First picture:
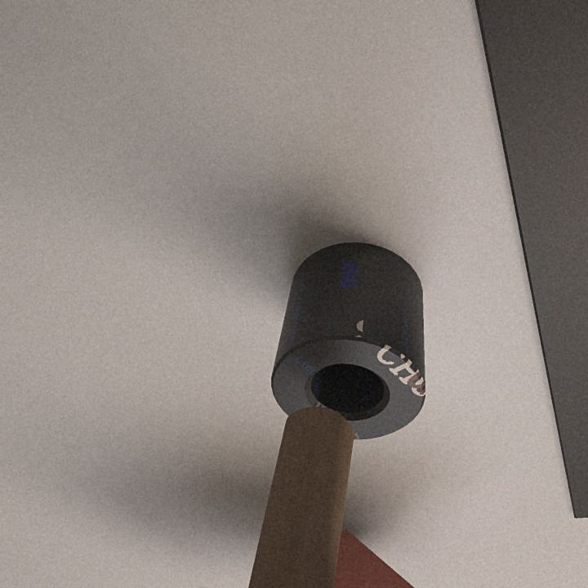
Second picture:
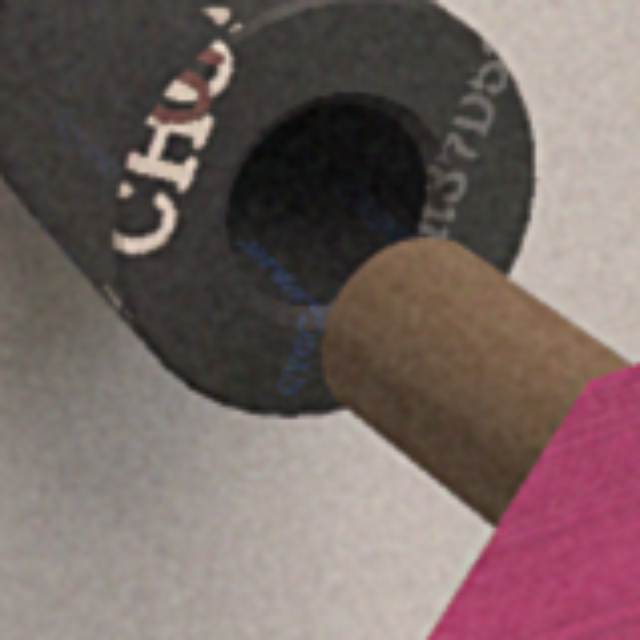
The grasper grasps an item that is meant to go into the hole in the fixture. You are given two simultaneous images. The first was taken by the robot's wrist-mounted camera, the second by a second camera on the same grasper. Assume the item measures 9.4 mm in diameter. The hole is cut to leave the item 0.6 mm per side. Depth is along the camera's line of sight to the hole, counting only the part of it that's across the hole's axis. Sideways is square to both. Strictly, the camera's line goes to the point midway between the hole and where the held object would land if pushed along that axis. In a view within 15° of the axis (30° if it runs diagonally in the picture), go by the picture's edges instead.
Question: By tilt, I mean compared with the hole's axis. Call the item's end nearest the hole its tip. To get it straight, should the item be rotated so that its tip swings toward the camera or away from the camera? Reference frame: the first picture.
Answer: Away from the camera

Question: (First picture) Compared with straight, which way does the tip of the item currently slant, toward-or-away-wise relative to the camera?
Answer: Toward the camera

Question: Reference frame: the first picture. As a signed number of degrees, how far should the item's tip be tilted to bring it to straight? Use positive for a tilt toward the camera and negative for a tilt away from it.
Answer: -5°

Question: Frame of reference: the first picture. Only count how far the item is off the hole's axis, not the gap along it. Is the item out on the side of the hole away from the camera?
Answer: No

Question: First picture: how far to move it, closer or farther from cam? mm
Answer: farther, 0.8 mm

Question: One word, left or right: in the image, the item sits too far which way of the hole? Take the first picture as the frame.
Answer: left

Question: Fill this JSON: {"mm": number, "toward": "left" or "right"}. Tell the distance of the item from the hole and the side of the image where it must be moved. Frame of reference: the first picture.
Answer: {"mm": 3.1, "toward": "right"}

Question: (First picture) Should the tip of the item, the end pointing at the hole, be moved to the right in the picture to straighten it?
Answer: No

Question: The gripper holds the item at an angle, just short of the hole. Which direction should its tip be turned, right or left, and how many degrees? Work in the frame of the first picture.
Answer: Left, 3 degrees
